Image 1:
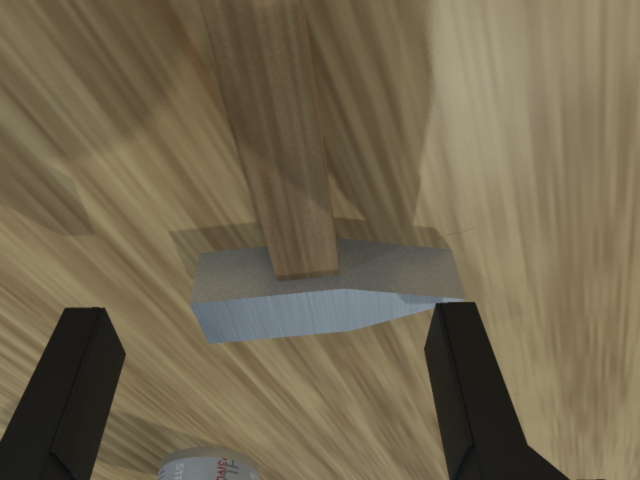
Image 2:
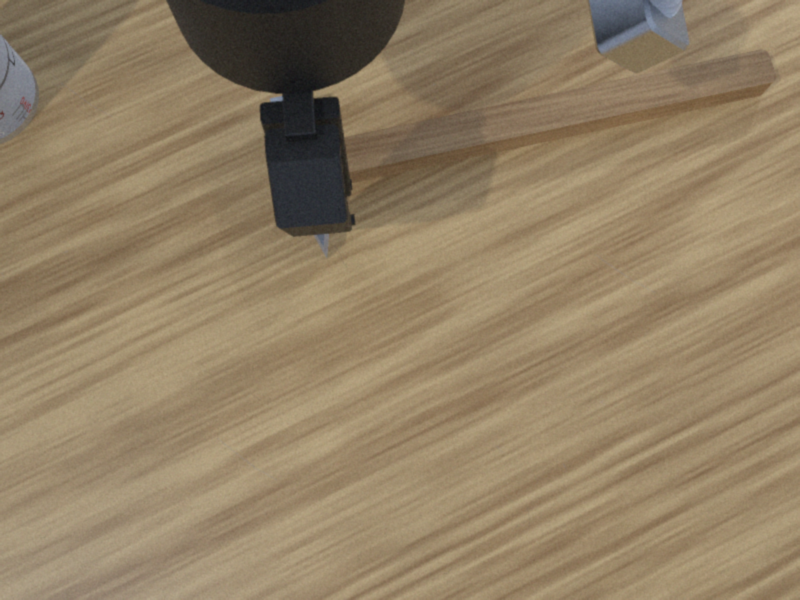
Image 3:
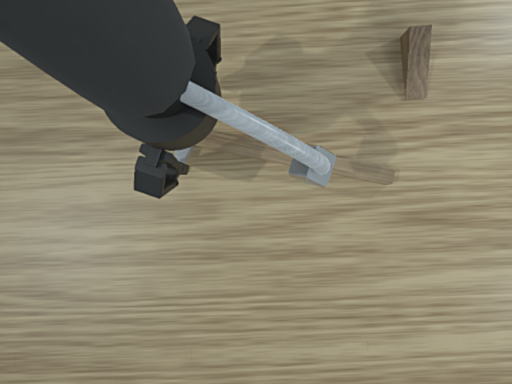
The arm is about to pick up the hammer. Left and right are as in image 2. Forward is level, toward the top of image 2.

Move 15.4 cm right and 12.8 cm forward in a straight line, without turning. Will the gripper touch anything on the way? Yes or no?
No
